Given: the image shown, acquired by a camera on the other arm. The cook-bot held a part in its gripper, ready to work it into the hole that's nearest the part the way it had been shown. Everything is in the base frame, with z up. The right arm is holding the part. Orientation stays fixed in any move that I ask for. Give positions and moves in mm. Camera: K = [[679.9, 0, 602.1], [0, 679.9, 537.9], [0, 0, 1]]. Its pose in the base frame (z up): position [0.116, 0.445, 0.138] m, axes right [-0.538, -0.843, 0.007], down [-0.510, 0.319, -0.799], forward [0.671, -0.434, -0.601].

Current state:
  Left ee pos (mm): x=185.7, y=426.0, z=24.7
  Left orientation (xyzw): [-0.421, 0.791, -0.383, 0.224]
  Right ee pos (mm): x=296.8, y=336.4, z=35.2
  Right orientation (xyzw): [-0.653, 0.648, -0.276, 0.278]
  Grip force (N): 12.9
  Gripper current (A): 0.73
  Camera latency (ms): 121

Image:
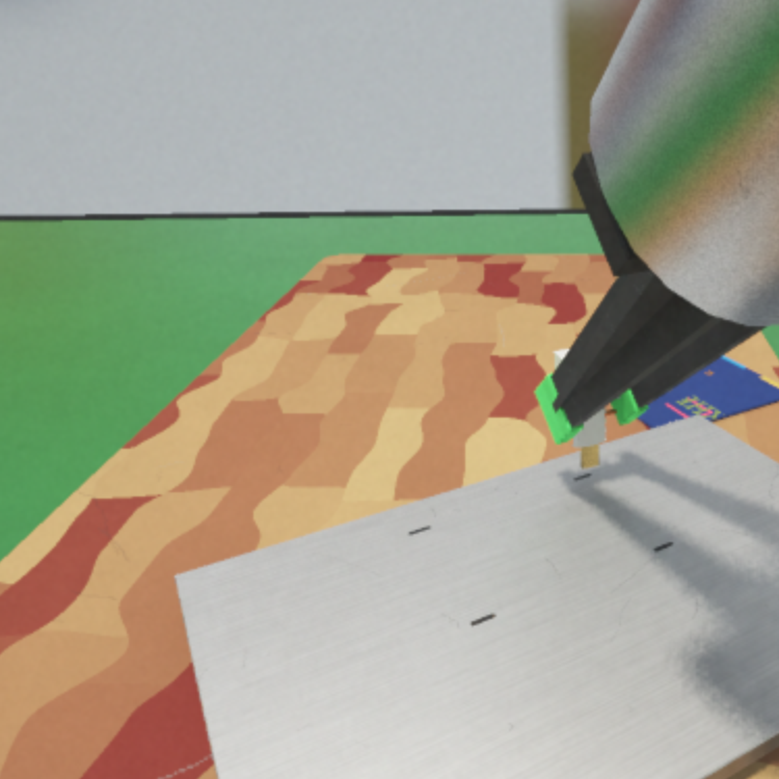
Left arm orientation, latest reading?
[-0.421, 0.791, -0.383, 0.224]
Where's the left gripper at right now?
x=185.7, y=426.0, z=24.7
